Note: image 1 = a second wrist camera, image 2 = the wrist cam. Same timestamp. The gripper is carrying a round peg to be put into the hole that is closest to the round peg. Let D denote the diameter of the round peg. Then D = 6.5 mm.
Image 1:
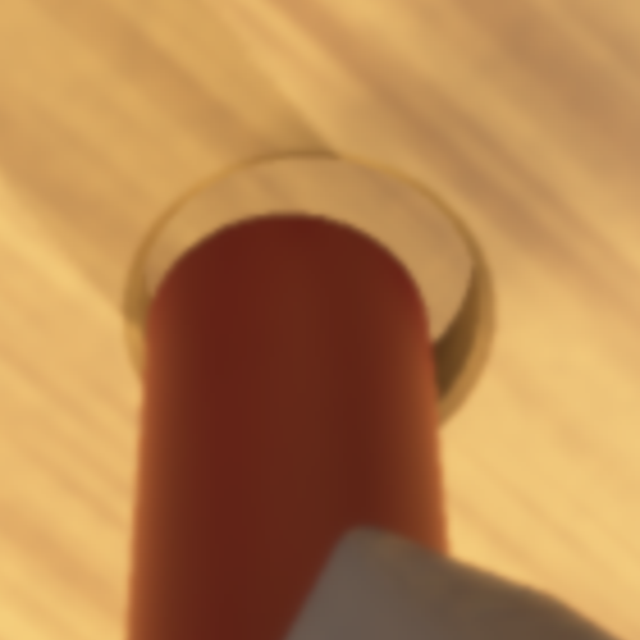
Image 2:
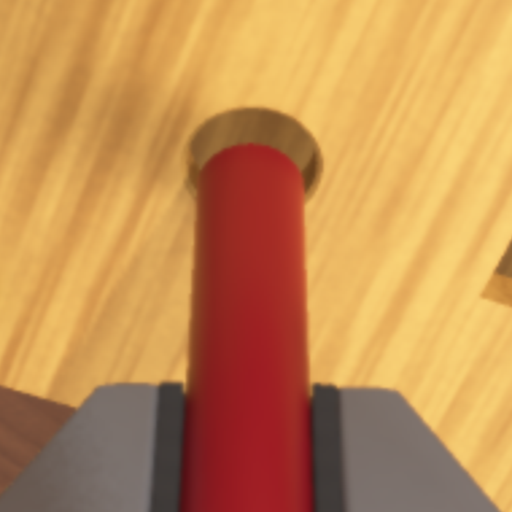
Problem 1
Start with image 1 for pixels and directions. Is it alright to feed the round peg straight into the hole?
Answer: Yes. It's lined up and straight, so slide it straight in.
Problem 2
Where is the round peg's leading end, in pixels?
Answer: (287, 338)
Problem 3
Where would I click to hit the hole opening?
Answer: (309, 318)
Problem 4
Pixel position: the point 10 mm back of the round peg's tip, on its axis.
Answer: (290, 585)
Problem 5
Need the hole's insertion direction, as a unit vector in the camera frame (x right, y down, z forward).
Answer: [0.00, -0.48, 0.88]
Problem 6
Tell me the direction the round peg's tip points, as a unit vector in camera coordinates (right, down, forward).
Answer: [0.00, -0.48, 0.88]
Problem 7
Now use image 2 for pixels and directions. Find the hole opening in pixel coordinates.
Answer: (251, 166)
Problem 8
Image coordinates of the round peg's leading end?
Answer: (250, 188)
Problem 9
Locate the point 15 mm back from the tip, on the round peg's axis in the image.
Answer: (248, 345)
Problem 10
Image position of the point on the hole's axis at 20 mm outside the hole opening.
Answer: (249, 380)
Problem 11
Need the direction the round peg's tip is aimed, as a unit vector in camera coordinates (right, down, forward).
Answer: [0.02, -0.50, 0.86]
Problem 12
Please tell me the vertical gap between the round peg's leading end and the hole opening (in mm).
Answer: 1.5
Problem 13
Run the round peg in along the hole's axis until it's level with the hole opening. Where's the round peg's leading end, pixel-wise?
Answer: (250, 174)
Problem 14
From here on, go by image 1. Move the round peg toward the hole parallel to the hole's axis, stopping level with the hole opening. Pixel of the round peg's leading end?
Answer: (287, 306)
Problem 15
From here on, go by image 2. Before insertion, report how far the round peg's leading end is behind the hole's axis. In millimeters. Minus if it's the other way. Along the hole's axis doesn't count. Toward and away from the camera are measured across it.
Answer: 0.6
